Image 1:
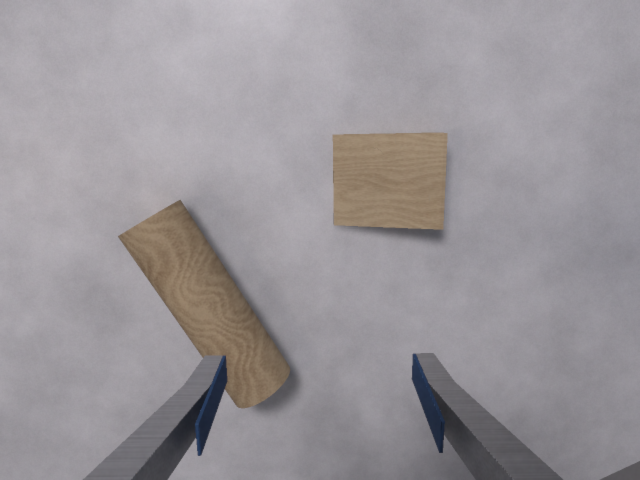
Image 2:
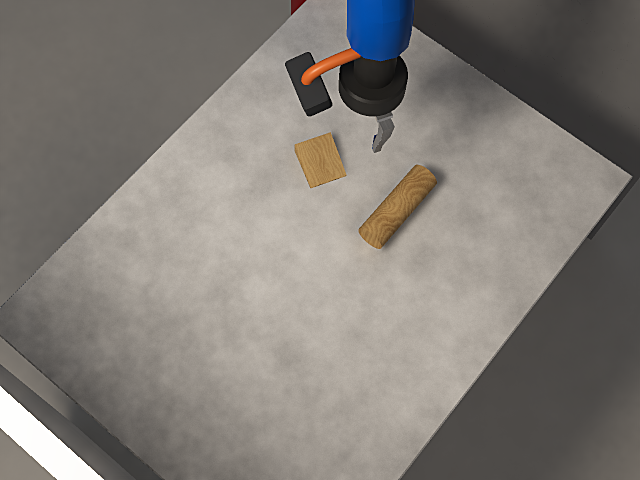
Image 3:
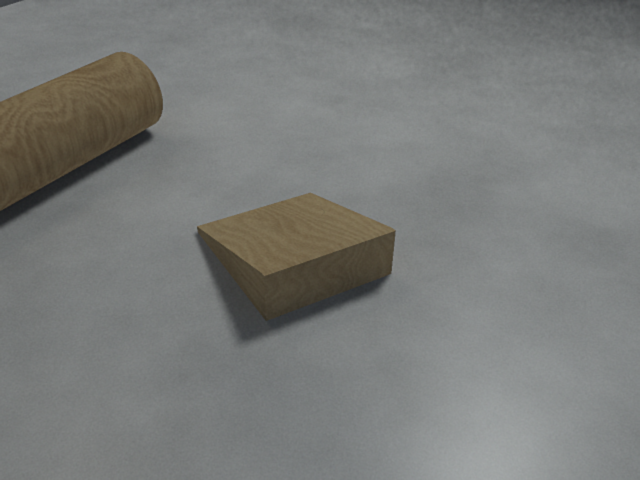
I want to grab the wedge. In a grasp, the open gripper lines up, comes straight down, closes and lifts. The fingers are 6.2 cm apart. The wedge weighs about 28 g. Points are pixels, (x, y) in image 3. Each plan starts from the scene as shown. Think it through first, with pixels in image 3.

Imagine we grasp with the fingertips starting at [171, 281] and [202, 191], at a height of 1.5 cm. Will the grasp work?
Way in: clear.
Between the pads: nothing. They close 0.9 cm short of it.
Answer: No

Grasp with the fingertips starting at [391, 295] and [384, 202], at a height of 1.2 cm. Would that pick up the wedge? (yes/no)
Way in: clear.
The fingers overlap it by 0.9 cm from their tips.
They meet a corner or a slope.
That's too steep for friction to hold.
Answer: no
